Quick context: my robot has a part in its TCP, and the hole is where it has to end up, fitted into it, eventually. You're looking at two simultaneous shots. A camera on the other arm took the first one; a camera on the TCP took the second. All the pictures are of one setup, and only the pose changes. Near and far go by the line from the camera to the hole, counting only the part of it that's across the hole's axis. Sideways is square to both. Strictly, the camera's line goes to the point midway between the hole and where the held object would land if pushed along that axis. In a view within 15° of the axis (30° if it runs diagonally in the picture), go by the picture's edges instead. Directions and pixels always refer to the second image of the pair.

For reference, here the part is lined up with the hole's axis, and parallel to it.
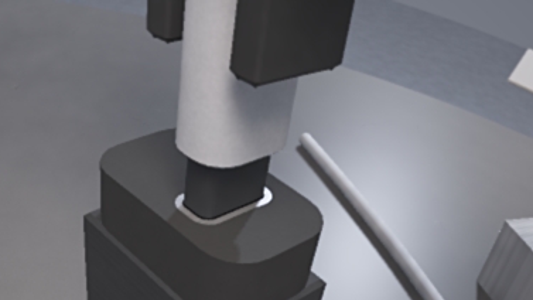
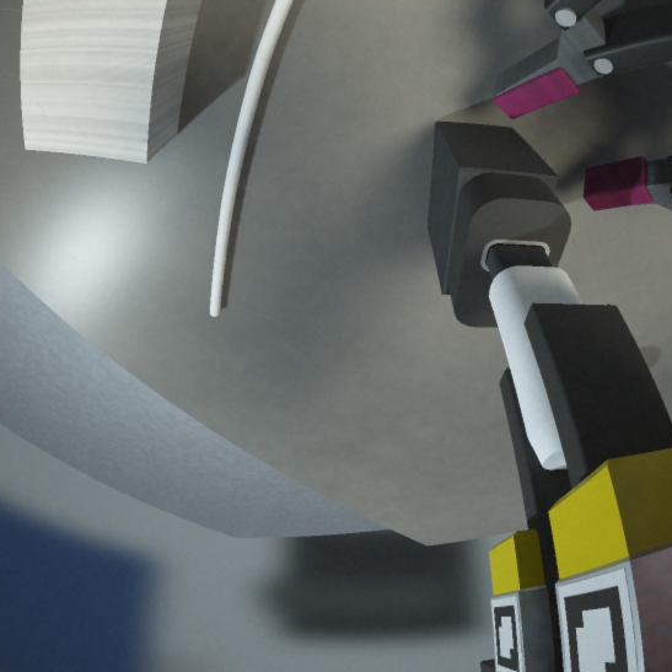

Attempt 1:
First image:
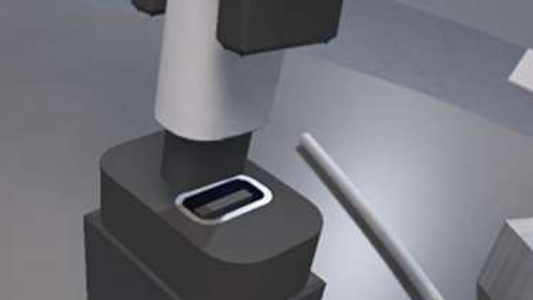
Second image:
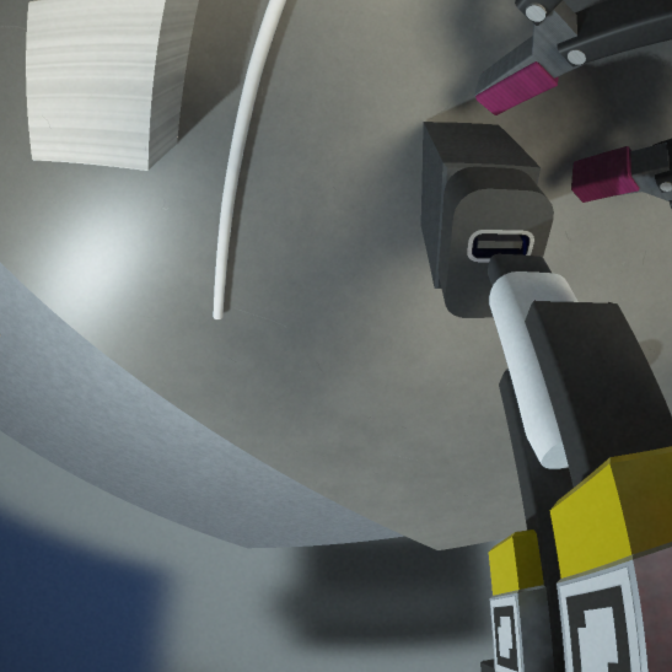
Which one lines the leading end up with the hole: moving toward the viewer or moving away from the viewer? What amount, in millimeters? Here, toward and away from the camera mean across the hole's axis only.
toward, 4.2 mm

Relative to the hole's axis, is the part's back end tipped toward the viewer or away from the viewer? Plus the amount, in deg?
toward, 4°

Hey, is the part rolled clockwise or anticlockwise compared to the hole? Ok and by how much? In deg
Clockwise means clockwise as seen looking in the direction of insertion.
clockwise, 1°

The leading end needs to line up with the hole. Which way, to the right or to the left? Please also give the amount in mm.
left, 1.4 mm

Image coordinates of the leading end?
(516, 266)

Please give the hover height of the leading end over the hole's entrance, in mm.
4.8 mm

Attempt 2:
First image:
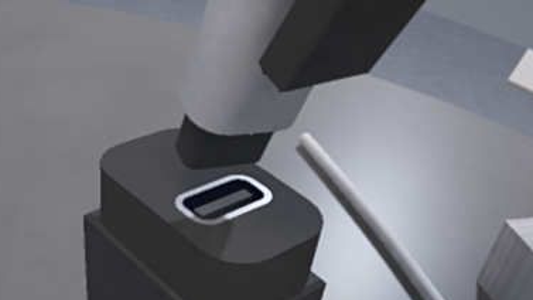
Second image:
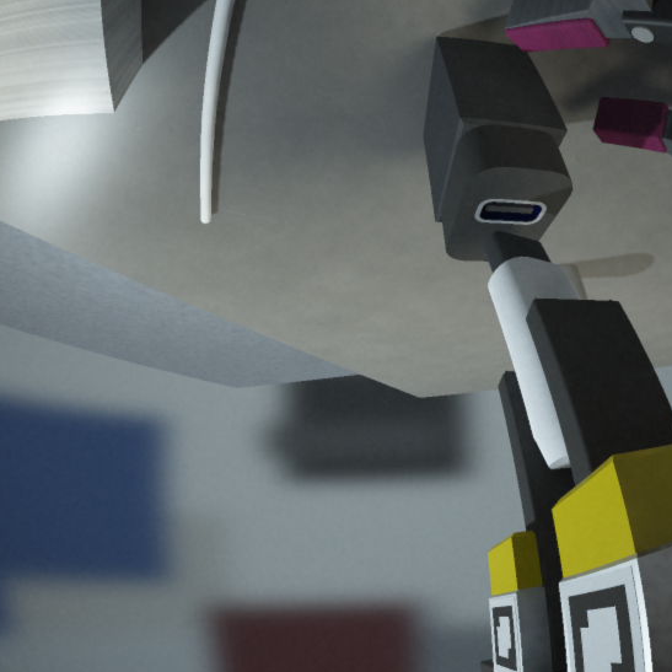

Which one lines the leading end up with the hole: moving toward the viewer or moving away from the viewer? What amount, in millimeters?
toward, 2.7 mm

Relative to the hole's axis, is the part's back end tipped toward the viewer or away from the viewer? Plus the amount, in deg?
toward, 16°

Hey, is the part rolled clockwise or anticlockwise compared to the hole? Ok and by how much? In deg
clockwise, 16°

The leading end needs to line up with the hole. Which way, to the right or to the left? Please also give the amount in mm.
right, 1.4 mm

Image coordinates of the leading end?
(513, 246)

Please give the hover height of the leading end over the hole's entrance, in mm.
8.3 mm
